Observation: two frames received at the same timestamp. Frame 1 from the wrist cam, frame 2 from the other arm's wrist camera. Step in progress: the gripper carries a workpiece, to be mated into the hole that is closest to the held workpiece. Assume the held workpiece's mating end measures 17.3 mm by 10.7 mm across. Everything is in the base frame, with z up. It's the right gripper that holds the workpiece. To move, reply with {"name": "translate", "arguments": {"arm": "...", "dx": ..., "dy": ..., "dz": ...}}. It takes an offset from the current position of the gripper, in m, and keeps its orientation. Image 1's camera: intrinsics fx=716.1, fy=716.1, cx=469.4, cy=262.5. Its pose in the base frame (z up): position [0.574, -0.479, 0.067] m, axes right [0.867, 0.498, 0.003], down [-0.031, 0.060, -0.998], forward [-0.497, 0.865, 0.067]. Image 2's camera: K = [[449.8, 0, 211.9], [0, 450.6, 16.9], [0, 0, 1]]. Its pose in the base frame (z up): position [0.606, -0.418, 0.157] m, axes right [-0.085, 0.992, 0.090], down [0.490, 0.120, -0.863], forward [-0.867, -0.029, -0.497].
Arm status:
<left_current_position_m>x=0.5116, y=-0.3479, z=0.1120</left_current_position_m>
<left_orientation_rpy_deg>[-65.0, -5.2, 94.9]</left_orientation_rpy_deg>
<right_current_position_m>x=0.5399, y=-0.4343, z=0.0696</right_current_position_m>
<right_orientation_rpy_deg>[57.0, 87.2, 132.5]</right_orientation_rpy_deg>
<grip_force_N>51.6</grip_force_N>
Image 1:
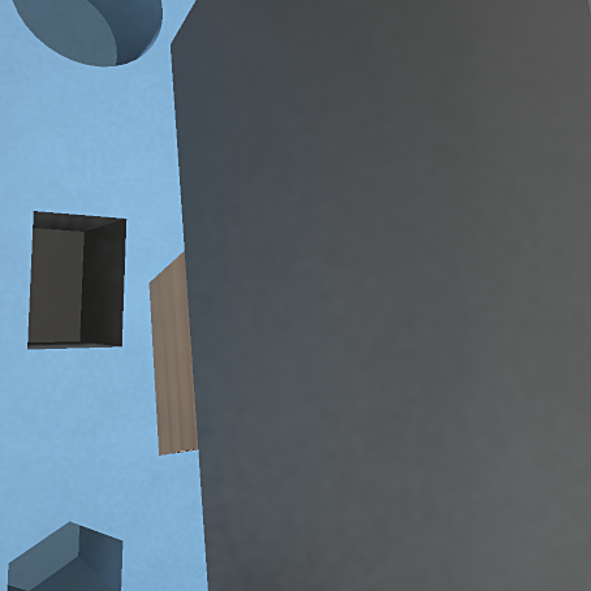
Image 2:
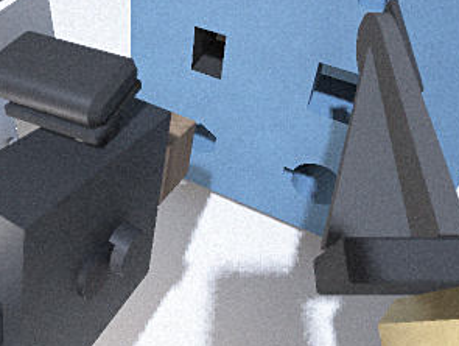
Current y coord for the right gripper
-0.4343 m

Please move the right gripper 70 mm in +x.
{"name": "translate", "arguments": {"arm": "right", "dx": 0.0700, "dy": 0.0000, "dz": 0.0000}}

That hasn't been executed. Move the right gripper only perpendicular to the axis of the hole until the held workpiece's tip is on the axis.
{"name": "translate", "arguments": {"arm": "right", "dx": -0.0016, "dy": -0.0047, "dz": 0.0095}}
